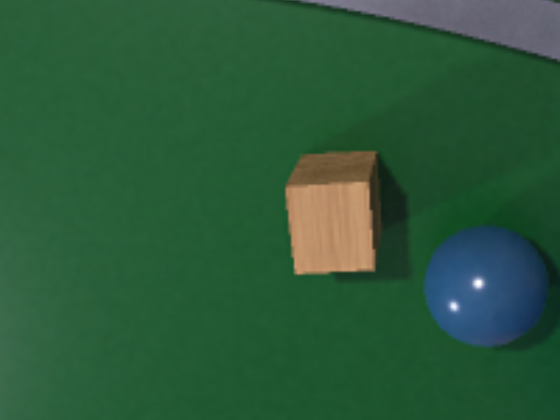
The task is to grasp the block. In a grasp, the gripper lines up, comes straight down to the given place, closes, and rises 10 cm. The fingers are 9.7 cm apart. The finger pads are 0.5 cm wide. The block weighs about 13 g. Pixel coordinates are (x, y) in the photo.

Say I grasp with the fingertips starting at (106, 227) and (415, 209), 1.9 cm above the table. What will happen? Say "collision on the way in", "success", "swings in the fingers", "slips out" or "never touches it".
success
